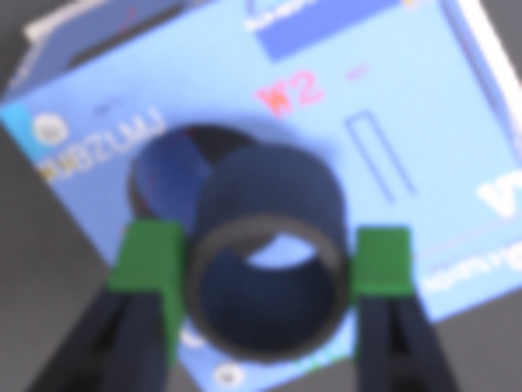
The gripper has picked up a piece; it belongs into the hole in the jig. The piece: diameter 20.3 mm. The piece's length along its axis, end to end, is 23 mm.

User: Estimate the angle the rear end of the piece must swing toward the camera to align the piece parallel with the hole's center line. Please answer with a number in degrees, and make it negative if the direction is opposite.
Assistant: -7
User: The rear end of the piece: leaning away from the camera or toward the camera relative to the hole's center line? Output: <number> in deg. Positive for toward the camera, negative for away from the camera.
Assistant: +7
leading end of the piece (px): (273, 212)
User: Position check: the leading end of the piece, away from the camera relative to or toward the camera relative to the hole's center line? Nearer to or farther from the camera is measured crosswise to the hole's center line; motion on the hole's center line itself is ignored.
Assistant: toward
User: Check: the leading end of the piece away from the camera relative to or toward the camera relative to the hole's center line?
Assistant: toward
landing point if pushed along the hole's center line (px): (278, 170)
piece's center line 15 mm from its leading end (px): (269, 263)
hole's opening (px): (209, 196)
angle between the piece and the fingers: 7 degrees
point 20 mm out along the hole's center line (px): (192, 274)
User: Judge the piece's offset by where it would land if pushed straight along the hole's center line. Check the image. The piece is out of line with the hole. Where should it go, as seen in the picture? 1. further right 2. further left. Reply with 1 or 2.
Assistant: 2
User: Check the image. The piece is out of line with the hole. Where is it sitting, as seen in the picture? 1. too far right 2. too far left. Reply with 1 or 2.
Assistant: 1
